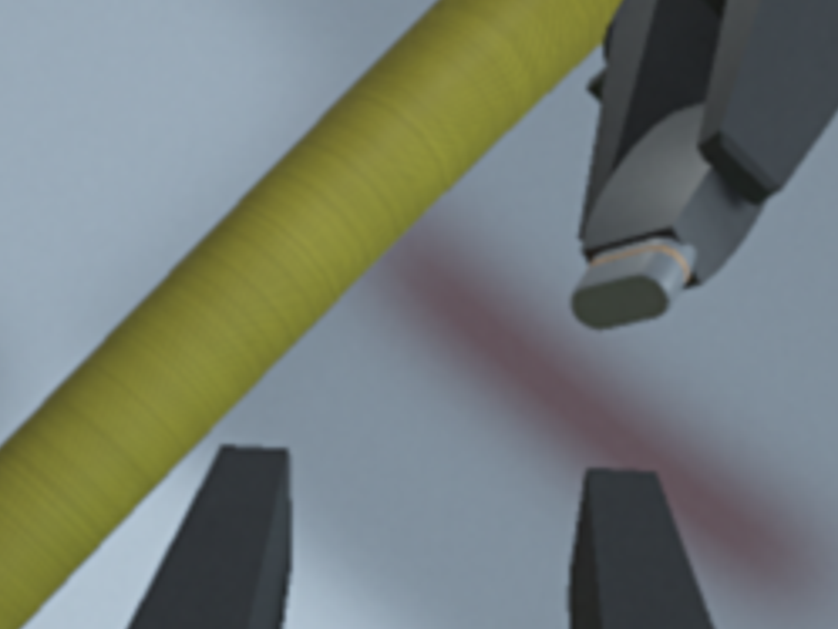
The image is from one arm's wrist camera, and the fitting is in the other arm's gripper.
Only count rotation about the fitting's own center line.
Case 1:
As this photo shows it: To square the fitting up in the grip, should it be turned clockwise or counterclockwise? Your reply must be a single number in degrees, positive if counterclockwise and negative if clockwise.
19
